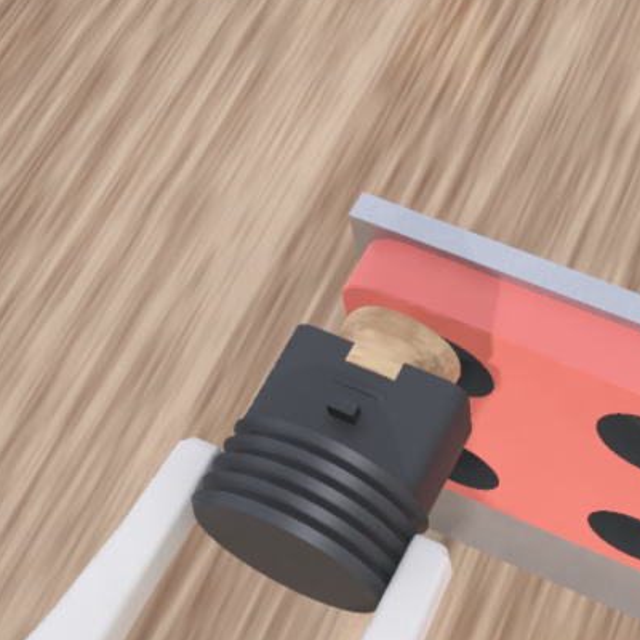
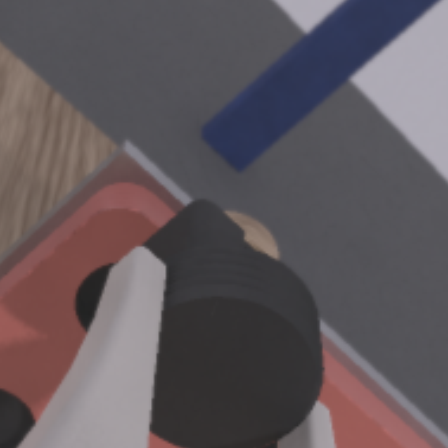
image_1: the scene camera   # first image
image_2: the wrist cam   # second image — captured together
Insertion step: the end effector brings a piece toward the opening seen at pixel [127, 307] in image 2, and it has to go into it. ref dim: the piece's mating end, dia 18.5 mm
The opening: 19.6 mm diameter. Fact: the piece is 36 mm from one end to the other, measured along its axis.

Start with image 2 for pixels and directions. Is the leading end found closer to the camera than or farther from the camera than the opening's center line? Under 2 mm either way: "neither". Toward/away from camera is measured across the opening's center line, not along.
closer
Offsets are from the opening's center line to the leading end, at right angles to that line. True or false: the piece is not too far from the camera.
True
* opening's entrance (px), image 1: (440,363)
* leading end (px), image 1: (405,342)
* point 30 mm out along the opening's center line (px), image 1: (357,519)
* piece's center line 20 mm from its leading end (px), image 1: (342,457)
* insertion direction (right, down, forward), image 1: [0.42, -0.78, 0.46]
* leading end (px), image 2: (225,256)
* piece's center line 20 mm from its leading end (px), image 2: (222,318)
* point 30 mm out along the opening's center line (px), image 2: (110,402)
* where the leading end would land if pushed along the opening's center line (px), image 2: (226,228)
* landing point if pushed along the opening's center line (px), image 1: (436,287)
